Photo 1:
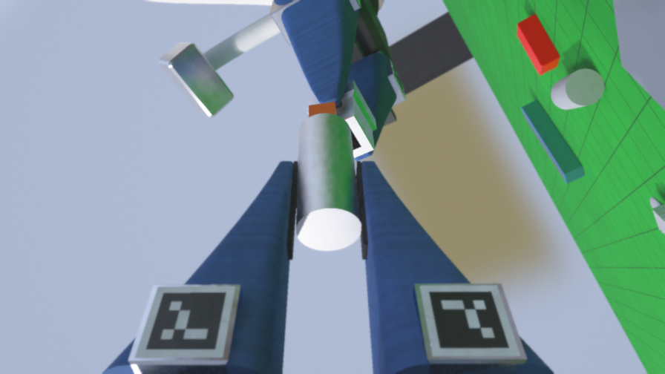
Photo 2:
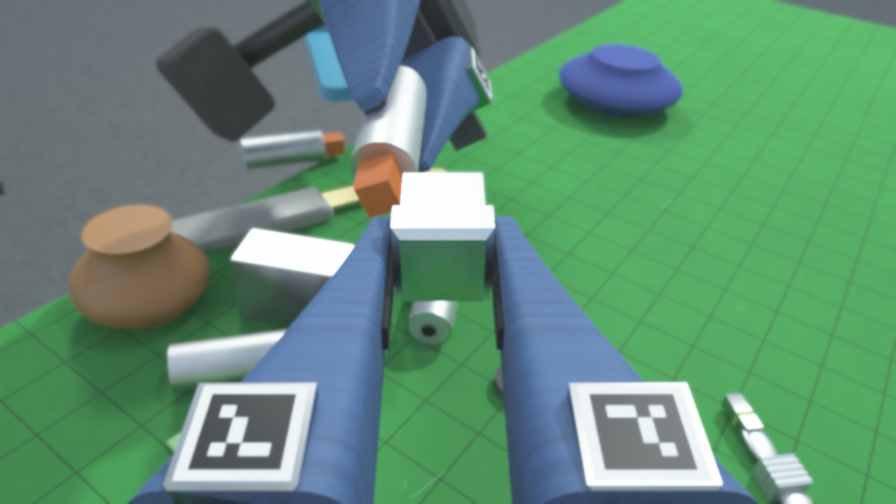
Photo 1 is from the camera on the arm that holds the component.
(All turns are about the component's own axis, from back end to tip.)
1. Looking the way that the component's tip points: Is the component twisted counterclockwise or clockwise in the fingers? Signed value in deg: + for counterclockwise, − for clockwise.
8

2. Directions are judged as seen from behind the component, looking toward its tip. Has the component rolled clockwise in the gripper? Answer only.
no

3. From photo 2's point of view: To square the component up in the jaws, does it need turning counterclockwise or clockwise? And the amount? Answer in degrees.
8° counterclockwise

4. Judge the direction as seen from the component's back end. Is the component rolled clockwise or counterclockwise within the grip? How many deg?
8° counterclockwise
